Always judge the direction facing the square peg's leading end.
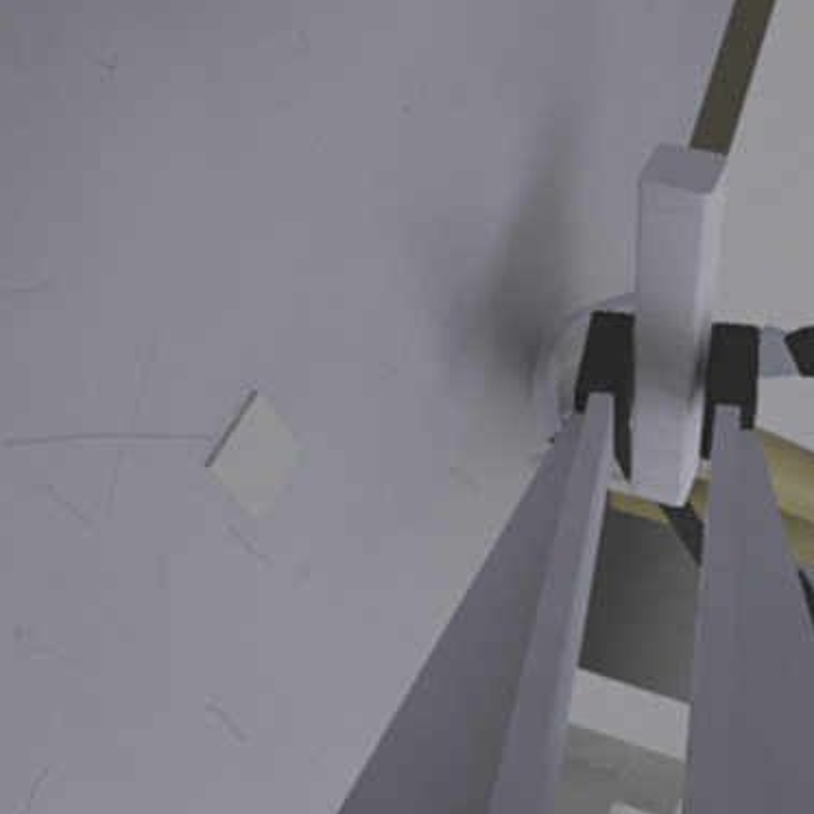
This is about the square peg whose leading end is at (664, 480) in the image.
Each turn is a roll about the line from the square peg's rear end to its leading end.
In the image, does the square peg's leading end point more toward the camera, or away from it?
Away

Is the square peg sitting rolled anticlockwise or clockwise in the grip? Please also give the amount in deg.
Anticlockwise, 12°
